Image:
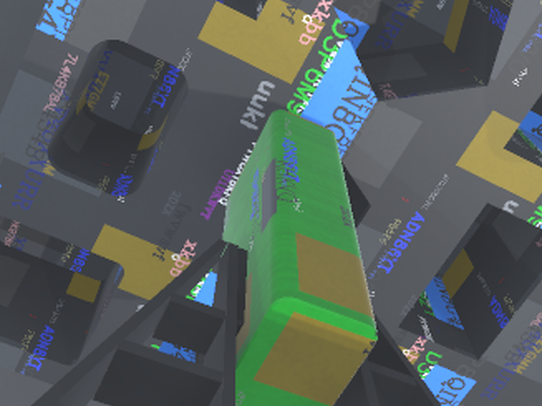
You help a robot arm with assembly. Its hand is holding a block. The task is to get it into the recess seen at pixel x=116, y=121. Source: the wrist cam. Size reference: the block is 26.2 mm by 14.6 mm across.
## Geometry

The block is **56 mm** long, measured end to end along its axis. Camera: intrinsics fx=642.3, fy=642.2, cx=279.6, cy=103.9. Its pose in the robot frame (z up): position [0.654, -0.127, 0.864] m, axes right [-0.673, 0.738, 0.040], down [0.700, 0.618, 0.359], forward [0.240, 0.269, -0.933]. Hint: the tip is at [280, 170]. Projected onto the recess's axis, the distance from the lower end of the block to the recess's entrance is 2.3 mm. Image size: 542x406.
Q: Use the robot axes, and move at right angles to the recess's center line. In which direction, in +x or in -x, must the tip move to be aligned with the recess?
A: +x
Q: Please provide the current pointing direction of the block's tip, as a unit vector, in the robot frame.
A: [-0.05, -0.01, -1.00]
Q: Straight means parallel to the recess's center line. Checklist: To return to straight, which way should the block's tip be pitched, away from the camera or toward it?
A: The tip should be pitched 3° away from the camera.
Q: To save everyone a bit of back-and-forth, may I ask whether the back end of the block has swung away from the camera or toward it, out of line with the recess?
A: Away
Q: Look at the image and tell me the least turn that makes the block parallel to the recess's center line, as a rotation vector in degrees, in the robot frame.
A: [1, -3, 0]
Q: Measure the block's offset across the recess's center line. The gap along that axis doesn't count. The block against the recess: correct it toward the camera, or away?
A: toward the camera
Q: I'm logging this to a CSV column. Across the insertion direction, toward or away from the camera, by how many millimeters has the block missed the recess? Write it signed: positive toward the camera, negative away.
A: -3.6
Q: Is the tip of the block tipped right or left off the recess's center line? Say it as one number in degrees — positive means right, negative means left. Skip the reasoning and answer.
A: 1
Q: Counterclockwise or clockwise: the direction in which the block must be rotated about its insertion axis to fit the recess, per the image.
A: clockwise
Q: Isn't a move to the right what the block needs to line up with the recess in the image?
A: No
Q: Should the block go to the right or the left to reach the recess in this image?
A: The left
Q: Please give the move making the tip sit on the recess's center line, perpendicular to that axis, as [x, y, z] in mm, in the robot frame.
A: [14.5, -31.8, 0.0]
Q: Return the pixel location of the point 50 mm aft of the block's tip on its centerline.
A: [285, 352]
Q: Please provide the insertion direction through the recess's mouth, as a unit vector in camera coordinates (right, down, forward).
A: [-0.04, -0.36, 0.93]
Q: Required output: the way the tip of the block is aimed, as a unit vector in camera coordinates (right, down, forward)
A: [-0.02, -0.40, 0.91]
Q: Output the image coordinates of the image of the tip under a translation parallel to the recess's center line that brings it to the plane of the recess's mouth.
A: [279, 166]
